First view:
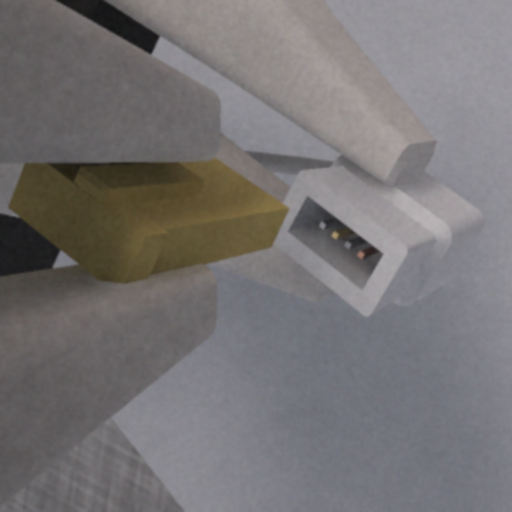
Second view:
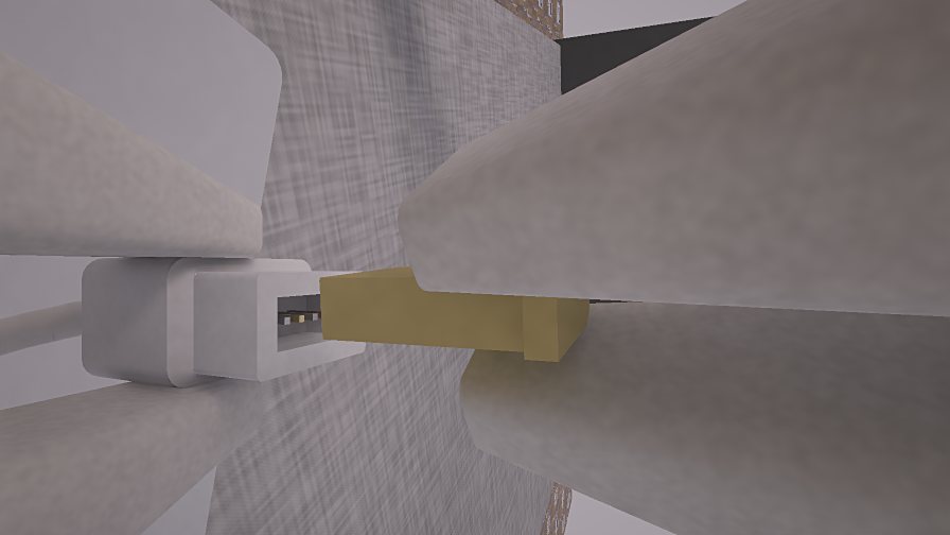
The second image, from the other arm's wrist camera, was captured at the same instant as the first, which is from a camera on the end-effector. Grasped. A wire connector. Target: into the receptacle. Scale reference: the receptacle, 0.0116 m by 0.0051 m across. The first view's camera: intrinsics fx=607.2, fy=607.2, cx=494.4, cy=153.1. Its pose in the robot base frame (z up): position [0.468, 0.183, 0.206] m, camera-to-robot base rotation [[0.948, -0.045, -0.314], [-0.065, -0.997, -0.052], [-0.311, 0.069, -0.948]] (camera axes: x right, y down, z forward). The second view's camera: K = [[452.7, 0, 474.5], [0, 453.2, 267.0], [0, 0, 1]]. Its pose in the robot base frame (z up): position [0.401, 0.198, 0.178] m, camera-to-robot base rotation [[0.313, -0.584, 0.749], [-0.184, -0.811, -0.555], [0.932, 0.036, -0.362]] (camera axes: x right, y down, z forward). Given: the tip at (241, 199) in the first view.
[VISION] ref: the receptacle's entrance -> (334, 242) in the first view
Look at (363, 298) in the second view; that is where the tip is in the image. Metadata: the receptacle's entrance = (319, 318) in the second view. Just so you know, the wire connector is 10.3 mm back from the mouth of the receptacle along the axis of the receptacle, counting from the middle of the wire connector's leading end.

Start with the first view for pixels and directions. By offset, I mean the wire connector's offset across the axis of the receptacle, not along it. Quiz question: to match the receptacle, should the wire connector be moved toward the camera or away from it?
Toward it

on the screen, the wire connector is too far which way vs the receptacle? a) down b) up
b

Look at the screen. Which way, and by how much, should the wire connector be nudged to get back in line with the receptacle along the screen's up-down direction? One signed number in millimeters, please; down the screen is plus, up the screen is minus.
+6.8 mm

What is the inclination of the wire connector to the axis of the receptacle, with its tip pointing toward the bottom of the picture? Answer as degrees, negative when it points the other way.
1

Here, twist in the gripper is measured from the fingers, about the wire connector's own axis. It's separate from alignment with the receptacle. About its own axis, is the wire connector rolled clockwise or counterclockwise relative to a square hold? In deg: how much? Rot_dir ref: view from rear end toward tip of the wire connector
28 degrees clockwise

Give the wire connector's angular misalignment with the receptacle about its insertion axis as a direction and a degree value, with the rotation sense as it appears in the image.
anticlockwise 4 deg

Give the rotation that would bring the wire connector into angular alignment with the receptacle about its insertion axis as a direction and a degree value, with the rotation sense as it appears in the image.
clockwise 4 deg
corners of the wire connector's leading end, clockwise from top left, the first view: (210, 153), (291, 207), (273, 247), (194, 191)
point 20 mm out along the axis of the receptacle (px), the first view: (202, 284)
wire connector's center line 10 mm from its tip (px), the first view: (159, 210)
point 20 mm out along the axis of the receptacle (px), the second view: (500, 327)
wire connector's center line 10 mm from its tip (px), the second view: (474, 300)
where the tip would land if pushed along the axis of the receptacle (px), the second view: (270, 295)
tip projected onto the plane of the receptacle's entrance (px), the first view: (302, 189)

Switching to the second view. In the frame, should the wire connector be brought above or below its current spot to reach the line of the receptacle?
Below
